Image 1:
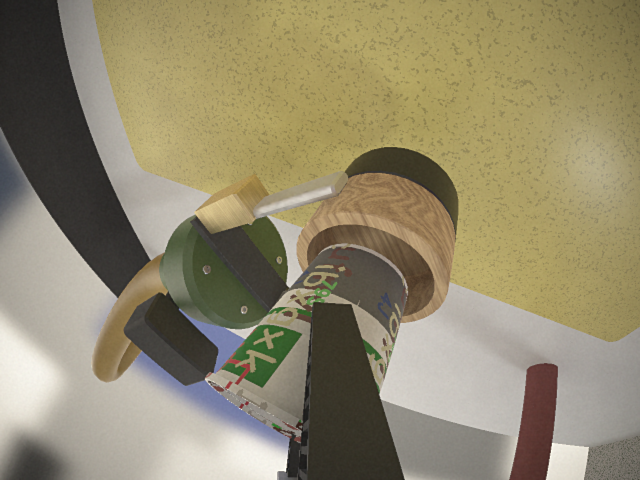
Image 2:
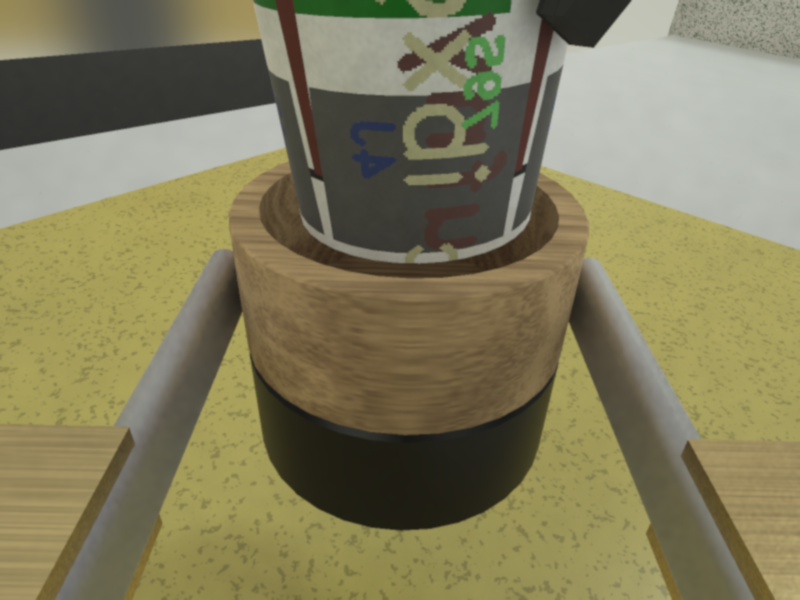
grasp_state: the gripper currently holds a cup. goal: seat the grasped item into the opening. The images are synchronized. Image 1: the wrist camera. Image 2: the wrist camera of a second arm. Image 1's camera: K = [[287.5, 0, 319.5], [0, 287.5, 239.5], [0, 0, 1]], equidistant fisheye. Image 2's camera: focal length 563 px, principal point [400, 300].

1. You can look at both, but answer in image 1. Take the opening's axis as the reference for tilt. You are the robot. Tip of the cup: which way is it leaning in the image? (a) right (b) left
a
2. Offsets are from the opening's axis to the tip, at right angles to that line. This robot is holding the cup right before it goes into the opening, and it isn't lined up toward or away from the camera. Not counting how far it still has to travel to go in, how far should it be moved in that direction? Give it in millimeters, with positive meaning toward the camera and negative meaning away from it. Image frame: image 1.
+2.9 mm
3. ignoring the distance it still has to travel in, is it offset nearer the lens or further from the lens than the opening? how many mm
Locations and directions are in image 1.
further from the lens, 2.9 mm
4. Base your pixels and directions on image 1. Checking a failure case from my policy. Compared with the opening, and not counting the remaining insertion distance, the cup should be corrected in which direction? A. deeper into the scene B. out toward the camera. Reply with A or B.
B
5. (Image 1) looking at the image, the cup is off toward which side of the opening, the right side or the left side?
the left side
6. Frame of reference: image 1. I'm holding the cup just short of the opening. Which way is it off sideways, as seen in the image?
Left.
